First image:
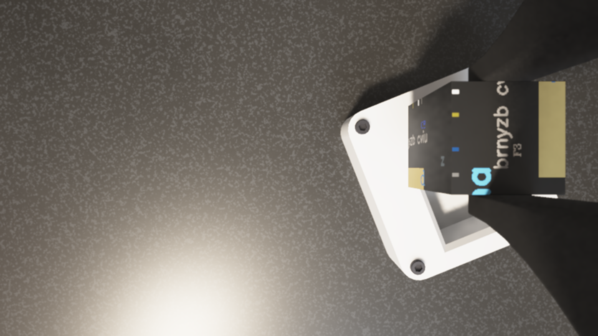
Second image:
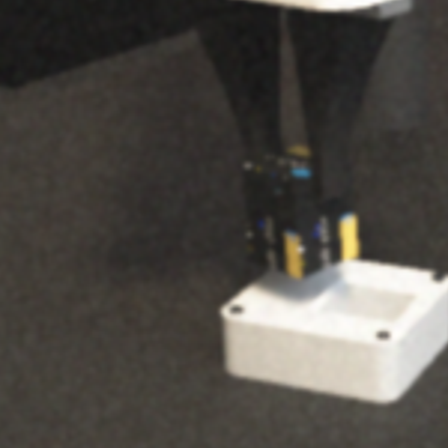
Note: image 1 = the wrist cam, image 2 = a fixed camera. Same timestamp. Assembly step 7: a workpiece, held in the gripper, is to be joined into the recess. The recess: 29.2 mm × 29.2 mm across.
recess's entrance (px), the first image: (470, 195)
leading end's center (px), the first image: (448, 146)
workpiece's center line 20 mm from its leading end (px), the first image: (476, 142)
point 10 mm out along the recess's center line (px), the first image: (483, 198)
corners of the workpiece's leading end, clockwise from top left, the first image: (408, 105), (489, 105), (489, 187), (408, 187)
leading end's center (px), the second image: (303, 259)
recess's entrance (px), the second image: (368, 298)
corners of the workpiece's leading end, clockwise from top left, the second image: (250, 262), (305, 240), (357, 256), (301, 279)
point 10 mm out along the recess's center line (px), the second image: (367, 272)
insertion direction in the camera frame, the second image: [0.03, 0.91, 0.42]
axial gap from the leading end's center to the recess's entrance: 14.3 mm
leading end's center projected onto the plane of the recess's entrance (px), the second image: (304, 296)
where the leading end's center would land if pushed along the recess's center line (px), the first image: (432, 146)
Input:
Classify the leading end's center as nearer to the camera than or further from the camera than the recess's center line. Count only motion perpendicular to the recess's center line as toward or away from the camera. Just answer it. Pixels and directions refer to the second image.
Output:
further
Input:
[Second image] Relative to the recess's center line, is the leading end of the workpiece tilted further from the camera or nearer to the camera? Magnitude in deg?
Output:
nearer, 1.3°
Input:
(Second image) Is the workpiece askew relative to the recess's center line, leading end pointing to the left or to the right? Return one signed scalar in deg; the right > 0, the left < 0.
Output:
2.7
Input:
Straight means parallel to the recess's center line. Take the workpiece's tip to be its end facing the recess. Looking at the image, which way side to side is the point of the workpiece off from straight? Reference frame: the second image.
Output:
Right
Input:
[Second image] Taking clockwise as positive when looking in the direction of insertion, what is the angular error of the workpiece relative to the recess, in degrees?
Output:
22.1°
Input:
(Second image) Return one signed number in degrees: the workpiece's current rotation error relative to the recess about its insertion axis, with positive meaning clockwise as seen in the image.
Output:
22.1
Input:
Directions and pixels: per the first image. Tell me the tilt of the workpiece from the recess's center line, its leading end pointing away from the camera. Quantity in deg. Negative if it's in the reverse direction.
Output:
1.4
